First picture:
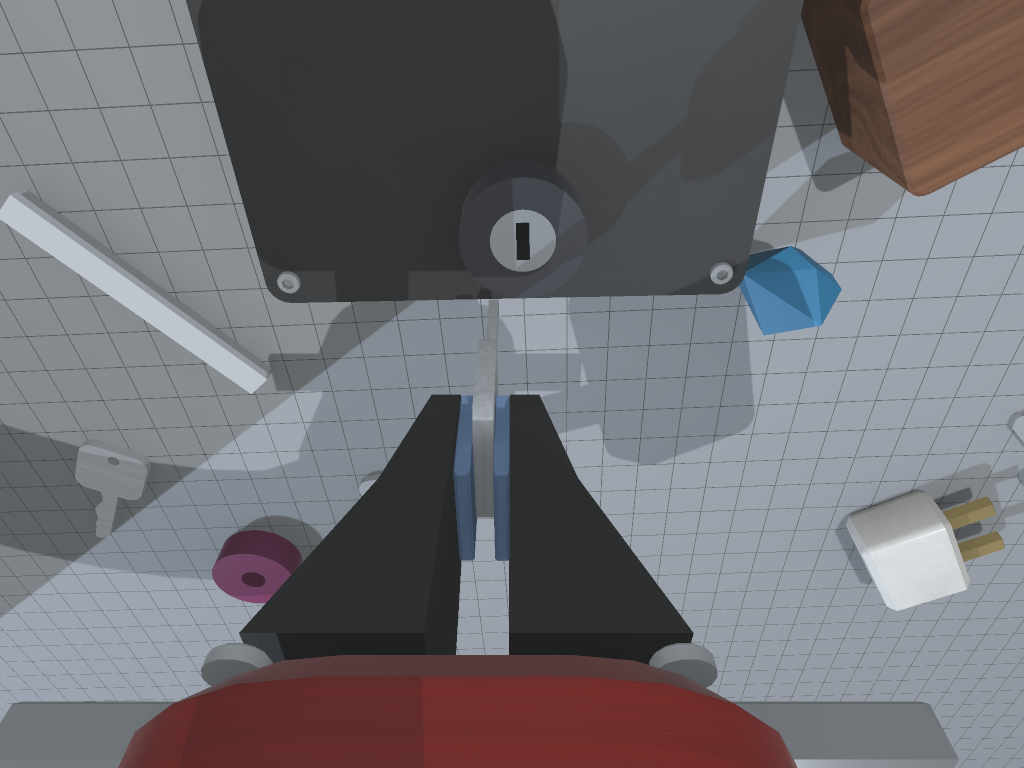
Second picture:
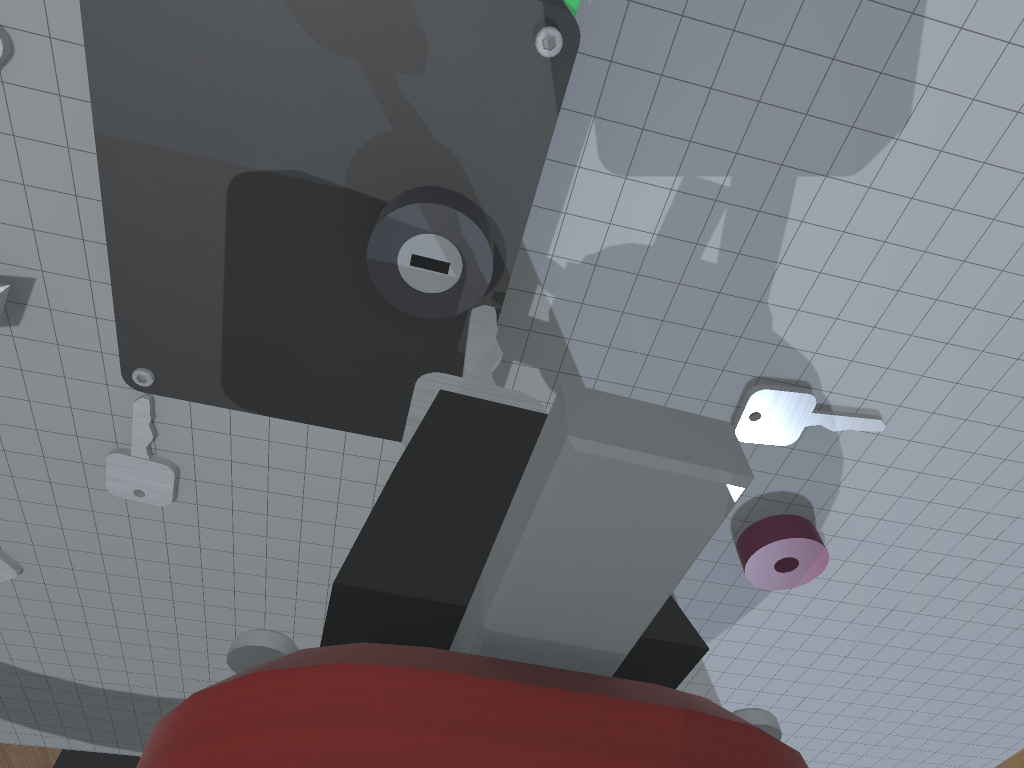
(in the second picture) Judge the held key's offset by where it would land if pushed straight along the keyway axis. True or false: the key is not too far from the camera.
False
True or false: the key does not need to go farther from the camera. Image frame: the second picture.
True
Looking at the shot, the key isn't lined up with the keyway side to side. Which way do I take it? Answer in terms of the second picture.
Left
